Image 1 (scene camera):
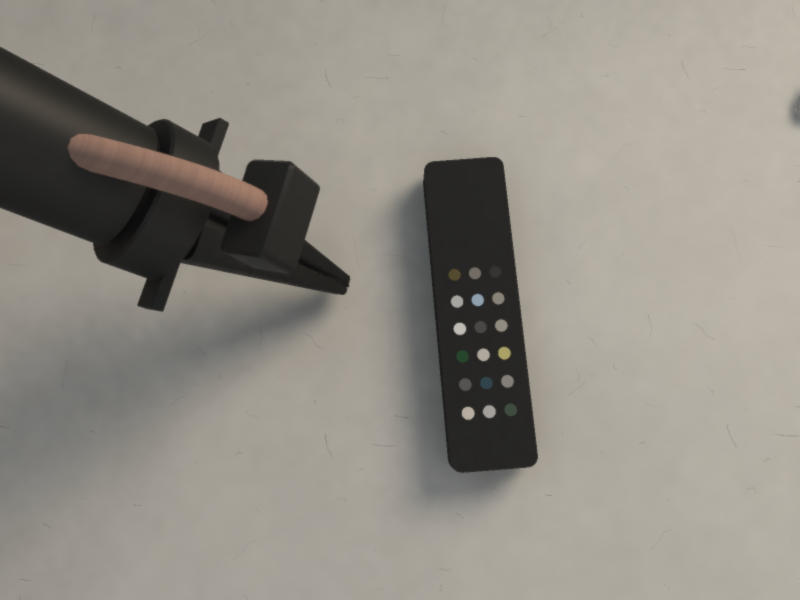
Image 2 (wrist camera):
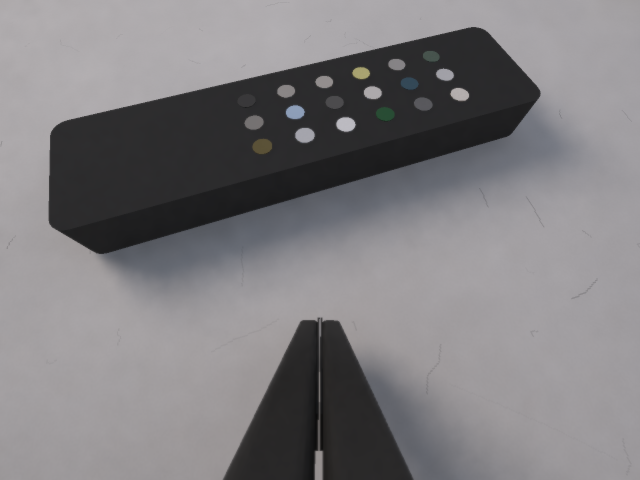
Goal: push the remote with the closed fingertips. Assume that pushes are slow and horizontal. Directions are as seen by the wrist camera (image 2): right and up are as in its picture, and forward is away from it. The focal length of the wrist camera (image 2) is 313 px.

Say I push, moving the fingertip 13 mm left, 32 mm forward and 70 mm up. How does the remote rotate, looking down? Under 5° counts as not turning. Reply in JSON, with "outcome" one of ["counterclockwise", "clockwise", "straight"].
{"outcome": "clockwise"}
